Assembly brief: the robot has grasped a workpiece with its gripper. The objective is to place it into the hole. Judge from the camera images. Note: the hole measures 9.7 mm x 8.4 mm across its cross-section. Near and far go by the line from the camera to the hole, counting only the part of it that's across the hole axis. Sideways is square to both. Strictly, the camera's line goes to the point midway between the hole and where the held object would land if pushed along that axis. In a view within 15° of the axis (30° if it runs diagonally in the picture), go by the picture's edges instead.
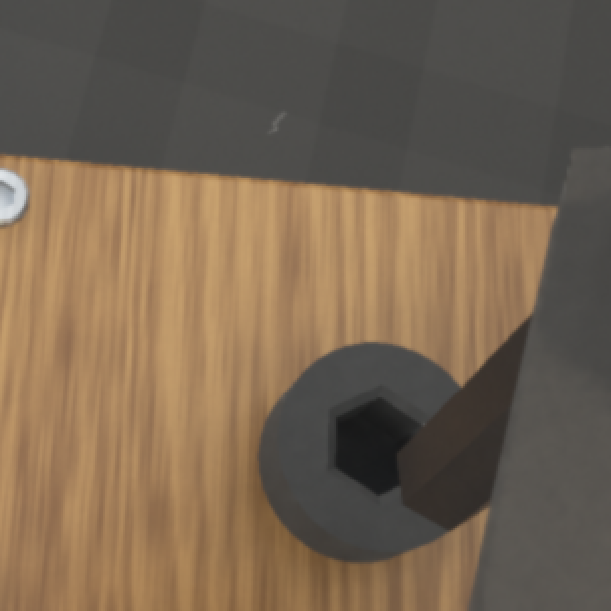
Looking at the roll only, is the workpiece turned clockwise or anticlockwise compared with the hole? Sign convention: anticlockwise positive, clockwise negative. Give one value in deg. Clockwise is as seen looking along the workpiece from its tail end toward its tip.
5
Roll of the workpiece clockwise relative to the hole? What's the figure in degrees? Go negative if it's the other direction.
-5
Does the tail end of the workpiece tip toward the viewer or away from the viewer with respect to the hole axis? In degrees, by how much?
5 degrees away
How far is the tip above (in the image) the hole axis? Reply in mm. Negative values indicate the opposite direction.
-5.6
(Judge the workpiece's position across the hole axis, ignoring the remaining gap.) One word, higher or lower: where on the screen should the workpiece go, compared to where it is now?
higher
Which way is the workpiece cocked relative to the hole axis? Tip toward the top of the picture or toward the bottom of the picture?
down
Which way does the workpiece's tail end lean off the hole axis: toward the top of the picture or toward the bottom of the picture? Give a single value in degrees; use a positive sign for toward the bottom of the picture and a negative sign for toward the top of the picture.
-5
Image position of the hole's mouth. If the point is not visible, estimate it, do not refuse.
(381, 444)
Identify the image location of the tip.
(442, 481)
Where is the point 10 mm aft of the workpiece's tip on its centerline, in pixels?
(477, 450)
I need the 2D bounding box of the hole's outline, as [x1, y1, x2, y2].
[337, 397, 424, 492]
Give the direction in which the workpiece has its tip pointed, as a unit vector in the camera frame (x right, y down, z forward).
[-0.06, 0.45, 0.89]
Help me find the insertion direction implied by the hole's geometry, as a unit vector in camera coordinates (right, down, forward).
[-0.03, 0.35, 0.94]
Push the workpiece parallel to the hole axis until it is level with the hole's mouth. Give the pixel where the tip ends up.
(407, 499)
